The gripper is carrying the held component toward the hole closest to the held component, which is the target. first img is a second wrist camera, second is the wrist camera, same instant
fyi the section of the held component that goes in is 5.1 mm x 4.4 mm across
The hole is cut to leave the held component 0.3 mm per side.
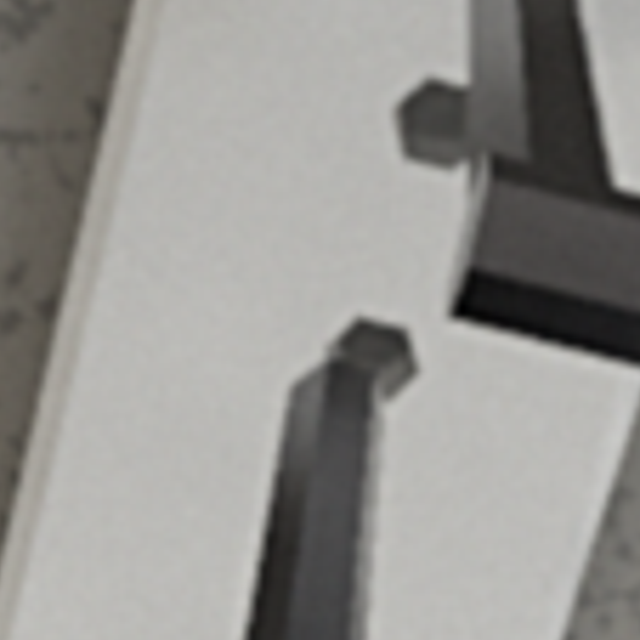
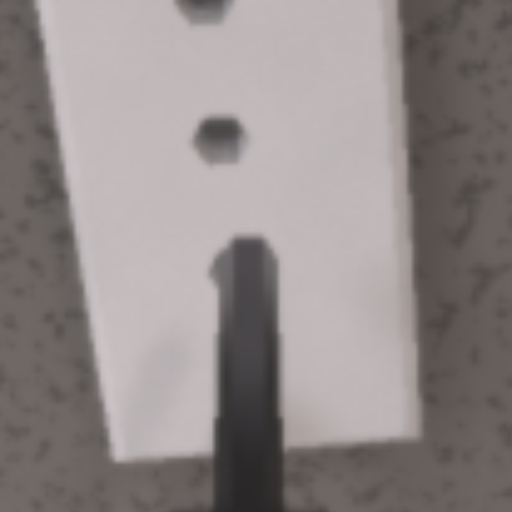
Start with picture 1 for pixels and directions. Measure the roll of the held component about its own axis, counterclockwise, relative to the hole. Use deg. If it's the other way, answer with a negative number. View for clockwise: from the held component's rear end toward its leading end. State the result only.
-5.4
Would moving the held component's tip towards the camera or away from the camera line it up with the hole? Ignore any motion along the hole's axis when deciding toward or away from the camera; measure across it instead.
away
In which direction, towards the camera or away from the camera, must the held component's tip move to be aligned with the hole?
away
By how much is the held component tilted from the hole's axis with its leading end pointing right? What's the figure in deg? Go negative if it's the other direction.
0.0
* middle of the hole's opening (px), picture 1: [372, 361]
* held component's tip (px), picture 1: [337, 399]
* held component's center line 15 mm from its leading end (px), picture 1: [319, 535]
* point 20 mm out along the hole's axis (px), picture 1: [356, 515]
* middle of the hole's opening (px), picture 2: [220, 140]
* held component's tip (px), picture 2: [248, 255]
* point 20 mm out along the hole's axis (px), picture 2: [217, 234]
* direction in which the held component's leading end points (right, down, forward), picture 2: [0.00, -0.65, 0.76]
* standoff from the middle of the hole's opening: 16.4 mm
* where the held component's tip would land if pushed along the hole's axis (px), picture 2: [248, 177]
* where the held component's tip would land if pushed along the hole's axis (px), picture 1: [352, 284]
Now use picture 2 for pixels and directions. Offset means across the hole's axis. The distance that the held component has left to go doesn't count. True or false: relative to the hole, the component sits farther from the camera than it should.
True
